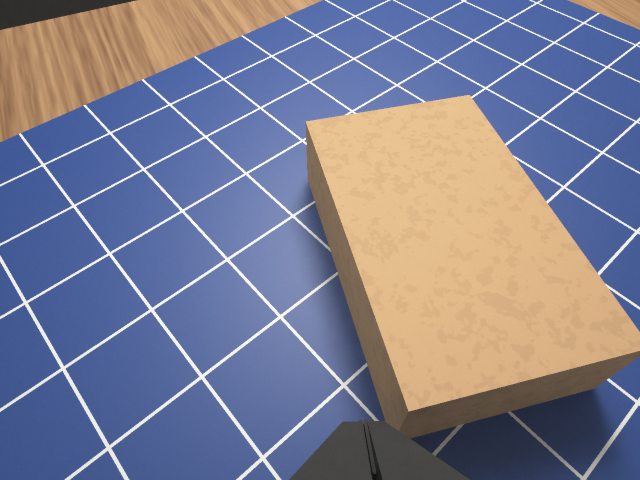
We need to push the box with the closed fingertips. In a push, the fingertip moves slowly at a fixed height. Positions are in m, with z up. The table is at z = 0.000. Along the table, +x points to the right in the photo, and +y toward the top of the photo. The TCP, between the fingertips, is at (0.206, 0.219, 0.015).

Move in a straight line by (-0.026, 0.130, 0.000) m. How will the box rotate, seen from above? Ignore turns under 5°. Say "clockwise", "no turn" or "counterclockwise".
no turn
